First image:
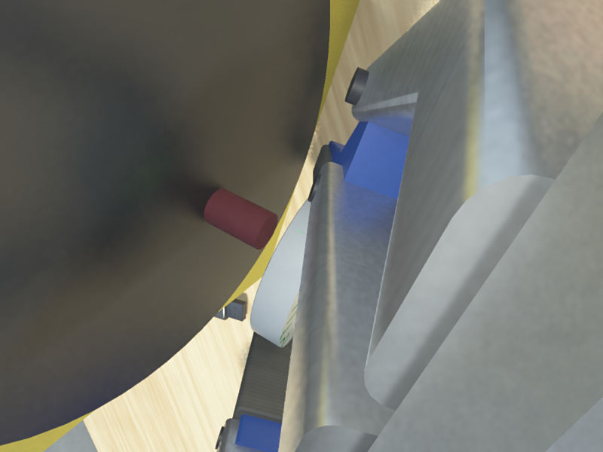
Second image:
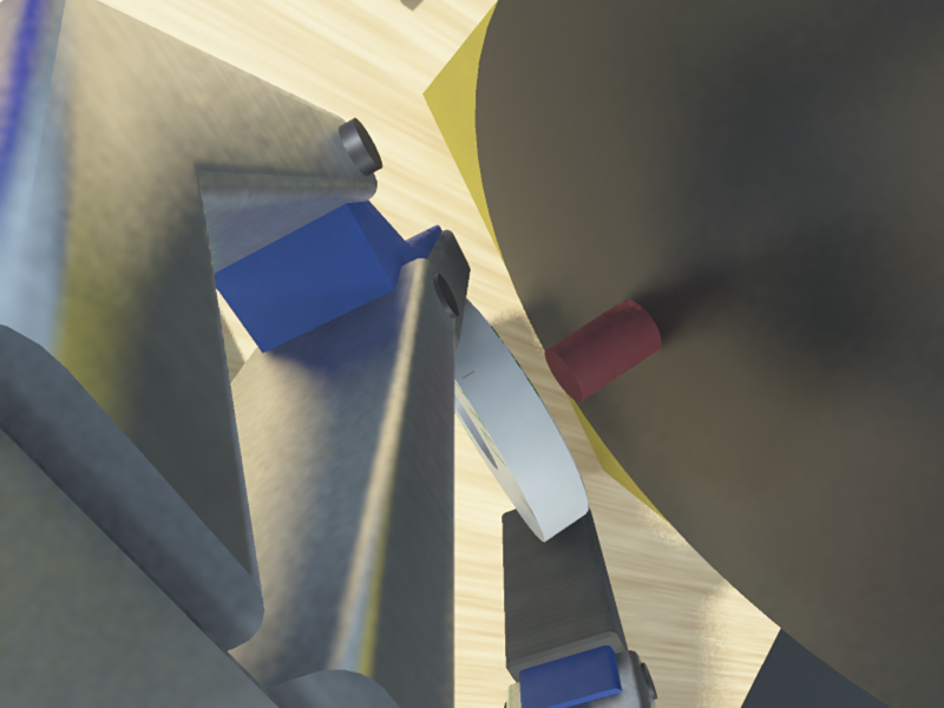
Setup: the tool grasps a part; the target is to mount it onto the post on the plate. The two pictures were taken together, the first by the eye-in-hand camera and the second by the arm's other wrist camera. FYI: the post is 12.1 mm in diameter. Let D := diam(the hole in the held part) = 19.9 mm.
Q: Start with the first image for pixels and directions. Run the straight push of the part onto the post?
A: Yes. It's lined up and straight, so push it straight on.
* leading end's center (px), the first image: [297, 255]
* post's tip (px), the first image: [267, 232]
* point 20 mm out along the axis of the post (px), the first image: [326, 262]
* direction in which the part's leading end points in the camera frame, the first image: [-0.87, -0.44, 0.22]
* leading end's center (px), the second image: [509, 398]
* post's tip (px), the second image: [562, 375]
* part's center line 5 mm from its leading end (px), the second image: [486, 412]
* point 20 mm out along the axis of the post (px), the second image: [475, 431]
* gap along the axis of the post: 0.011 m
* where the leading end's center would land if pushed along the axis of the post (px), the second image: [558, 366]
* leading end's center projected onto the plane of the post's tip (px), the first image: [265, 238]
